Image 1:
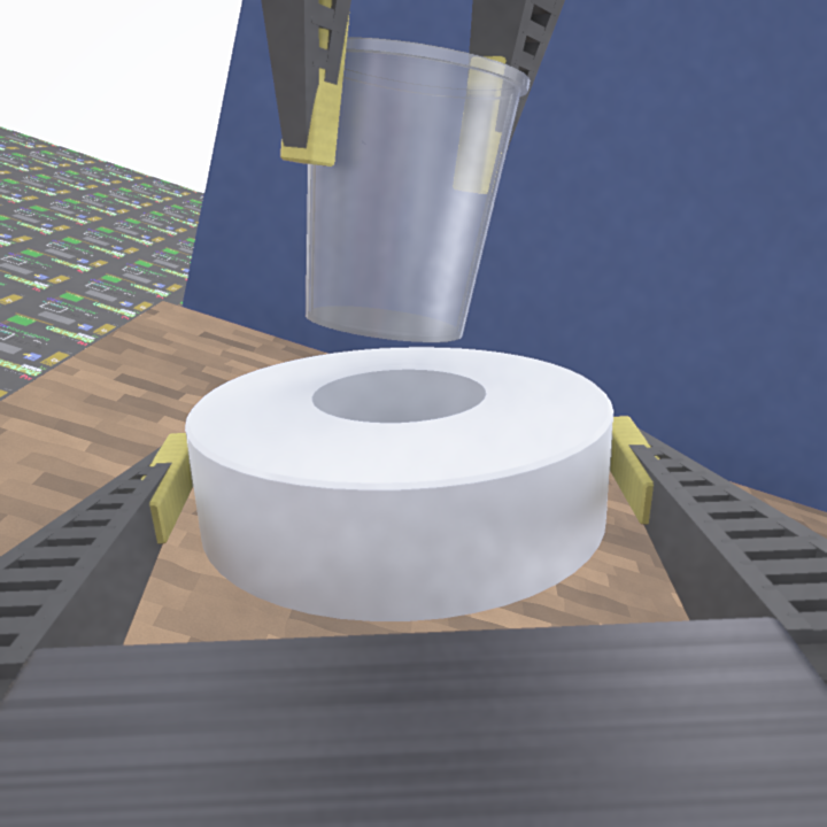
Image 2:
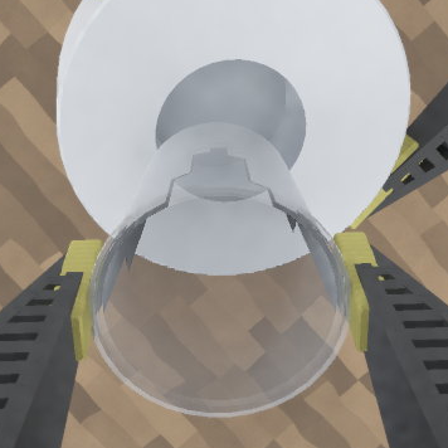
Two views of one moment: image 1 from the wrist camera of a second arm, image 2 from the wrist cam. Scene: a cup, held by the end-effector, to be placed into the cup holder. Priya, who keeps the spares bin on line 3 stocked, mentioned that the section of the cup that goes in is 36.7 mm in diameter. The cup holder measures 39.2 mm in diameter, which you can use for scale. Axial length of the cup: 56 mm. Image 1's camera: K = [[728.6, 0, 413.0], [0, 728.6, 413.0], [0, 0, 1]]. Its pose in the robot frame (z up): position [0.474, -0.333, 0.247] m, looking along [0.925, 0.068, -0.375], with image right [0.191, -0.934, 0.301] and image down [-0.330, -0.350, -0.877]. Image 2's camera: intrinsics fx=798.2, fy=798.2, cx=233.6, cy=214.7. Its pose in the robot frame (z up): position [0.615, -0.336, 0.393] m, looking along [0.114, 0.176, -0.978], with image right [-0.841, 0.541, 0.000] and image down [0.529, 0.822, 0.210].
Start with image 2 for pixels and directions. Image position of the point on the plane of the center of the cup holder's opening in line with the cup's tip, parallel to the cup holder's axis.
[208, 170]
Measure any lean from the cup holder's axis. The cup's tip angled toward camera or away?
away
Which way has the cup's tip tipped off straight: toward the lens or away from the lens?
Away from the lens, by 8°.
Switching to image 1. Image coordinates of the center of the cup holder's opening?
[399, 393]
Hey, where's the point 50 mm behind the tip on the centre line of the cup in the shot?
[413, 95]
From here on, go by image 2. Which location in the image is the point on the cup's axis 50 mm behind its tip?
[219, 294]
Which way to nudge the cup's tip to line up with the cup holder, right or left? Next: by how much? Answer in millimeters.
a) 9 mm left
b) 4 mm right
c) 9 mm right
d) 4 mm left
c
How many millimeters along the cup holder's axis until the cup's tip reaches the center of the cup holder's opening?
13 mm
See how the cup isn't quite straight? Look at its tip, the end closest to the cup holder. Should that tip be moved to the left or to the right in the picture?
Left
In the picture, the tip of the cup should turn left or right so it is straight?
left
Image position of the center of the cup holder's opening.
[231, 133]
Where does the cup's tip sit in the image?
[217, 193]
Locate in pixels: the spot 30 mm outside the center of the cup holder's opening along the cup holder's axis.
[255, 185]
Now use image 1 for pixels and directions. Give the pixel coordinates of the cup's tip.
[384, 324]
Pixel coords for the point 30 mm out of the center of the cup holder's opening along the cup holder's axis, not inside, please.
[394, 258]
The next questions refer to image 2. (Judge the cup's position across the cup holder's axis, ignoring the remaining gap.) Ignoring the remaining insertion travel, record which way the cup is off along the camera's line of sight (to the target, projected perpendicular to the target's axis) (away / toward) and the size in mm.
Away, 7 mm
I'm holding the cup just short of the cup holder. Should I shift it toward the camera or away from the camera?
I should shift it toward the camera.
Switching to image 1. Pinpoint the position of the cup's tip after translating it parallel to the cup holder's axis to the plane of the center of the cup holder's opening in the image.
[386, 379]
